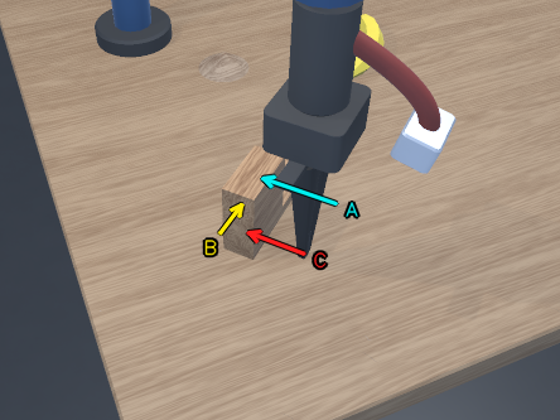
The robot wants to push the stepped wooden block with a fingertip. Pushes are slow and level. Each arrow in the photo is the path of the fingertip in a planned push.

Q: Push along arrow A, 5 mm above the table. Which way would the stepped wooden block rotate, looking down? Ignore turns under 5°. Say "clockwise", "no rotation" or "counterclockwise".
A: counterclockwise
